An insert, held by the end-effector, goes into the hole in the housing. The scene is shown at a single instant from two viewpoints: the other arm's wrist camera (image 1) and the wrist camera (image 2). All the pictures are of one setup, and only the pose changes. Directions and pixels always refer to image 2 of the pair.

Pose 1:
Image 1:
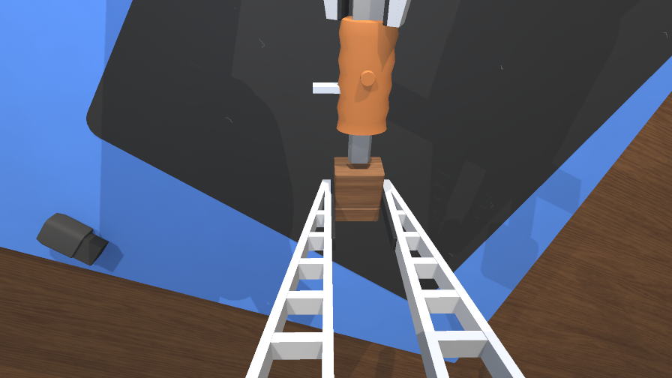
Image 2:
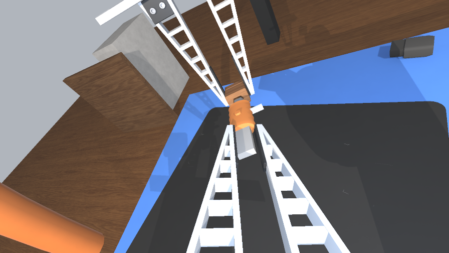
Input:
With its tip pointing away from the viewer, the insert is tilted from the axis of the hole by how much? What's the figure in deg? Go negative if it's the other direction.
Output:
0

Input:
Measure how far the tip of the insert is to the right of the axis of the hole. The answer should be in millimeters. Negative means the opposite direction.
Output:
0

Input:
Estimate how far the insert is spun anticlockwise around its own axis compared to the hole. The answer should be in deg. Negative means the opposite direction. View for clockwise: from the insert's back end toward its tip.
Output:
0

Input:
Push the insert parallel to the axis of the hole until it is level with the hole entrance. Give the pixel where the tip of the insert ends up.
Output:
(238, 99)

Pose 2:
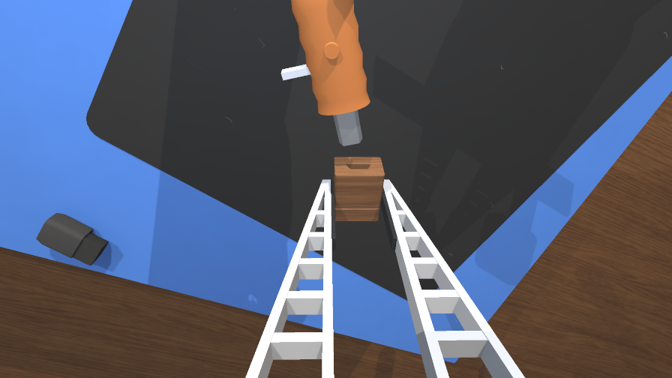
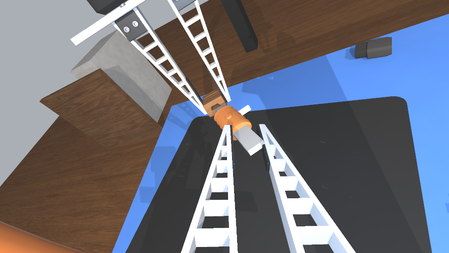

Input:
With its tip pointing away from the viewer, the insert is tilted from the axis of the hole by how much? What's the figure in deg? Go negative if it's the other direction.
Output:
3

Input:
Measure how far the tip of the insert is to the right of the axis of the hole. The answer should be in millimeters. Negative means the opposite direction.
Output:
3

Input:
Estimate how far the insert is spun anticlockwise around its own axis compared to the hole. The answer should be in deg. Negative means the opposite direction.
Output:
0

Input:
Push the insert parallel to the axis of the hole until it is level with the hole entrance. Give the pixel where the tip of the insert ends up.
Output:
(218, 103)
